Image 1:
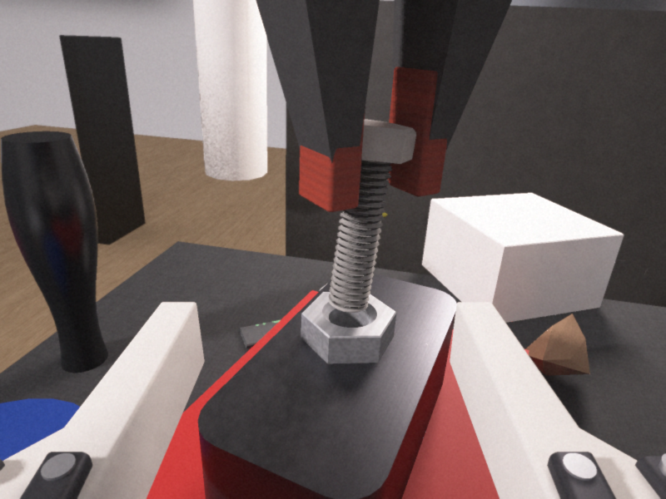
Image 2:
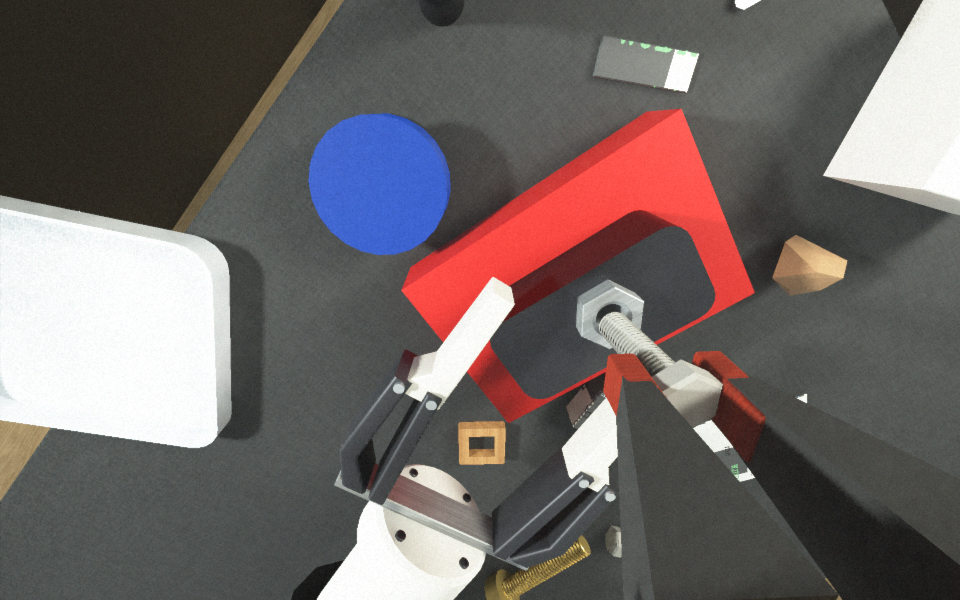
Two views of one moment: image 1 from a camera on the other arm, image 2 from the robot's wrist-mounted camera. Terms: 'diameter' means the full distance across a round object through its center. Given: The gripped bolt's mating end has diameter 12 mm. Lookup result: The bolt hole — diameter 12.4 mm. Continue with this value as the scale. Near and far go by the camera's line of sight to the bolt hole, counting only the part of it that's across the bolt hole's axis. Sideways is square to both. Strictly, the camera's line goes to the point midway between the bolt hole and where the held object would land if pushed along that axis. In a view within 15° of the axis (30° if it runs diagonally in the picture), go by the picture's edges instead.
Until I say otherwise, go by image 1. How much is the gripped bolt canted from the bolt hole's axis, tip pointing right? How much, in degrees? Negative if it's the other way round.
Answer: -5
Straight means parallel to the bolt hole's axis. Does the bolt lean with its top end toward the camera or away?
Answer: away
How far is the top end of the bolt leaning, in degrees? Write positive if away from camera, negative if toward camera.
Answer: +4°
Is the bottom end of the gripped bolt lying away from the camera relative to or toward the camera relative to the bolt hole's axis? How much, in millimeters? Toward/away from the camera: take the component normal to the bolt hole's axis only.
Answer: 1.0 mm toward
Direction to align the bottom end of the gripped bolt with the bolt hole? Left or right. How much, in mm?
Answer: 0.7 mm right
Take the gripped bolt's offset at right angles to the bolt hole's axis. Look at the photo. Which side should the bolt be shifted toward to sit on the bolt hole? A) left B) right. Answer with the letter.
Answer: B
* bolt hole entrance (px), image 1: (349, 311)
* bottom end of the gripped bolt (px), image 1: (347, 303)
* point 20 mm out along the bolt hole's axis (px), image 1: (353, 251)
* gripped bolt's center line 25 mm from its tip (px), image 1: (360, 222)
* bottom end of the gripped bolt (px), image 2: (612, 324)
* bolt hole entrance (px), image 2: (612, 319)
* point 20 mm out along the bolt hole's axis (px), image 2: (630, 344)
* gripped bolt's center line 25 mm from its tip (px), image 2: (643, 357)
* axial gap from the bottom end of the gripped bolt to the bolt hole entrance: 3.6 mm
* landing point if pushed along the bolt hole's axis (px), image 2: (609, 320)
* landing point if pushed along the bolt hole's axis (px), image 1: (347, 313)
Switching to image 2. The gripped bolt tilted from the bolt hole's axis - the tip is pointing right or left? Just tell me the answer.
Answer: left
